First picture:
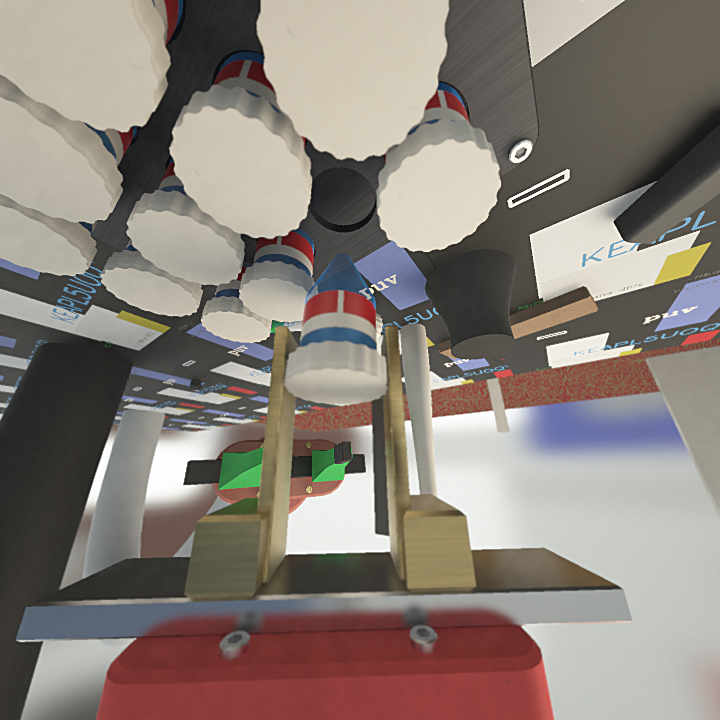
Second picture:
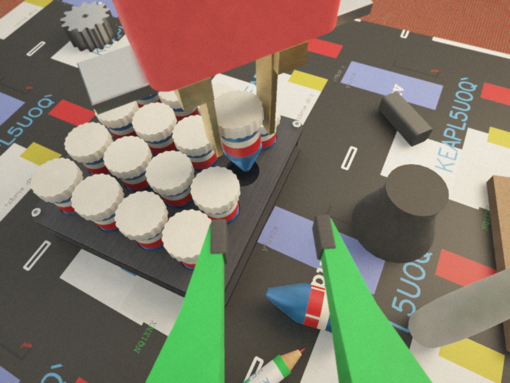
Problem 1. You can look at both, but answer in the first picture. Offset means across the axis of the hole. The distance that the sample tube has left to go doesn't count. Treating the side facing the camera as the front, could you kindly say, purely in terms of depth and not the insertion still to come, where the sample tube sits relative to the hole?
Behind it
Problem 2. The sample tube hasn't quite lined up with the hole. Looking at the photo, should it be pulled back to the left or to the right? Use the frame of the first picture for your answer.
It should be pulled back to the left.
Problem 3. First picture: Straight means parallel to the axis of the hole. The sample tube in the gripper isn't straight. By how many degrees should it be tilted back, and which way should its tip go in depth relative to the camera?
4°, tip toward the camera
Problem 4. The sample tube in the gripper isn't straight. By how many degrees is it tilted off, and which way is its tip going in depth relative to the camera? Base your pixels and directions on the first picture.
4°, tip away from the camera
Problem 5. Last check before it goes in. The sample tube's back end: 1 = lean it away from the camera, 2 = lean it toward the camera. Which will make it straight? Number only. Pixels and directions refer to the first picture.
1
